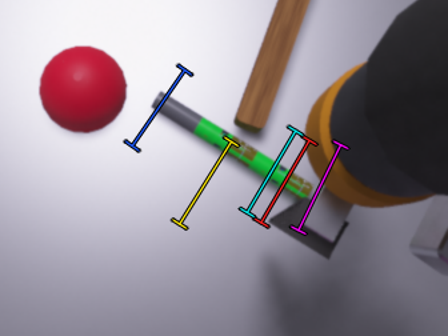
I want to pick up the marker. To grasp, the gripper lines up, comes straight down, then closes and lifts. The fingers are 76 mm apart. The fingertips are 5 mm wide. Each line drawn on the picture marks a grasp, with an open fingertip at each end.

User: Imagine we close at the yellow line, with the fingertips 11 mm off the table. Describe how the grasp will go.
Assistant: A finger hits the marker on the way in.
